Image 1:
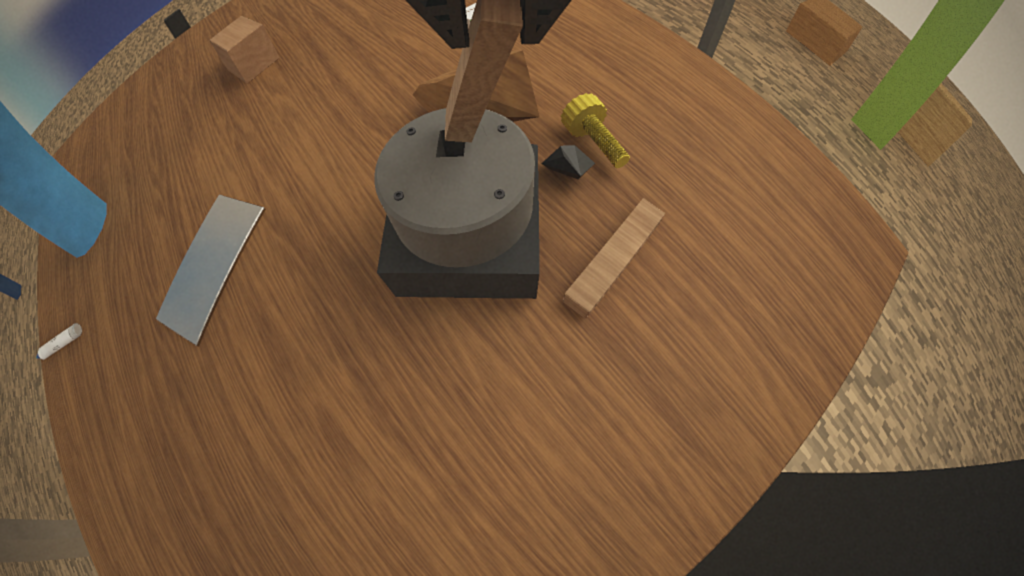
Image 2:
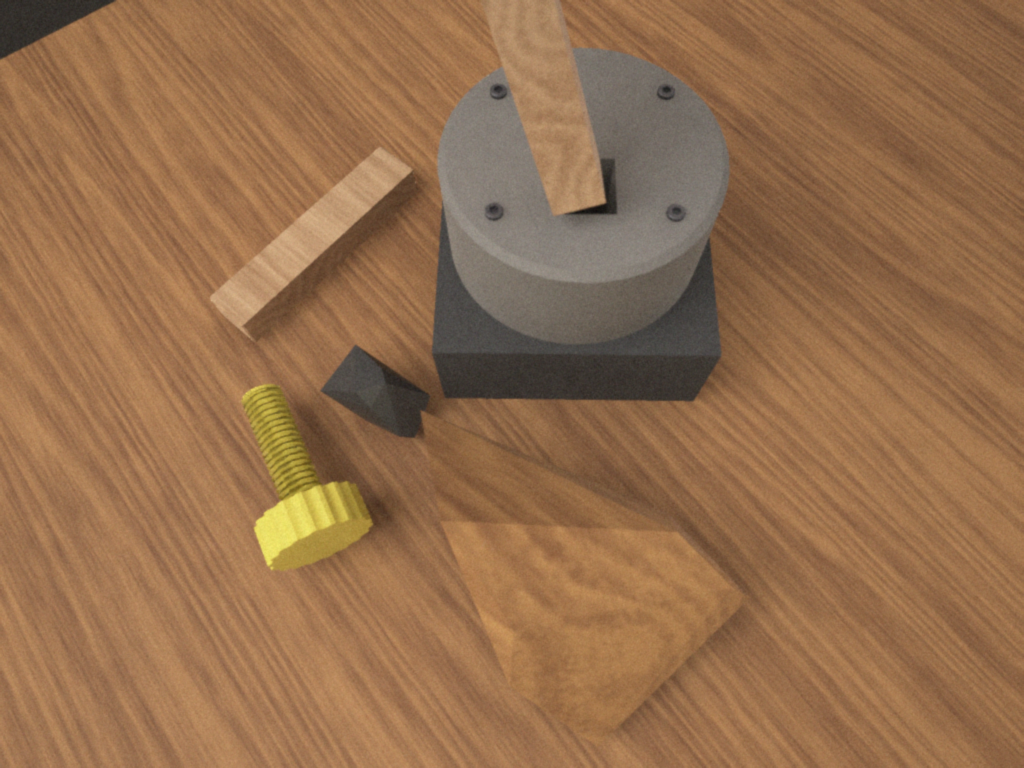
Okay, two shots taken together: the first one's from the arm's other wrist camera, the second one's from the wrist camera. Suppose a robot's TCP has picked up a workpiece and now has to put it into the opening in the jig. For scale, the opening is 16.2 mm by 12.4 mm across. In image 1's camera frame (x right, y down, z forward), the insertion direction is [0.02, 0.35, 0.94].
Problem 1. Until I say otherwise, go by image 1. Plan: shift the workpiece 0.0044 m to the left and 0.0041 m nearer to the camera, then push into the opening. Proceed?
No. Tilt the workpiece's rear end 13 degrees to the left and 17 degrees further from the camera, pivoting on its tip. Twist it 4 degrees clockwise, as seen from its rear end. Then make that move, and guide it straight in.

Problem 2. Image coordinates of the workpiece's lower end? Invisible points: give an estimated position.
[458, 126]

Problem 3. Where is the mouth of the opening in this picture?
[451, 143]

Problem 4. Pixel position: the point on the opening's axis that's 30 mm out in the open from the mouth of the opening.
[441, 94]

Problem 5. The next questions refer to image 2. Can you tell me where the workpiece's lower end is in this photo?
[577, 188]

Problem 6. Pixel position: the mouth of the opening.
[589, 185]

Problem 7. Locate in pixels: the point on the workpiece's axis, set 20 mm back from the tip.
[555, 112]

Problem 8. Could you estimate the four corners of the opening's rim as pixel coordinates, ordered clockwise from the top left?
[563, 158], [614, 158], [617, 214], [563, 214]

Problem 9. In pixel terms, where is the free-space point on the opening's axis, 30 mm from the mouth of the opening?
[602, 88]

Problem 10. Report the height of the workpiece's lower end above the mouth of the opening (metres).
0.0054

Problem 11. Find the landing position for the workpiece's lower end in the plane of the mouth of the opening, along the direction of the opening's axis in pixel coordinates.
[575, 203]

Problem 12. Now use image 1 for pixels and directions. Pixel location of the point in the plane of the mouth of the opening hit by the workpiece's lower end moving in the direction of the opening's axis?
[459, 134]

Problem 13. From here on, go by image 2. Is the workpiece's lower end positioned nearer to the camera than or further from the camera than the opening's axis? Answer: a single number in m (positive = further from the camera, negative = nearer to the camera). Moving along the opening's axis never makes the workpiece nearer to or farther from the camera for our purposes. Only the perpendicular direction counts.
-0.0053

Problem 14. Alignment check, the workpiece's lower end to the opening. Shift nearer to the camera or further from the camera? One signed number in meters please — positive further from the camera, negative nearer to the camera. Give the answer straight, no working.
0.0053
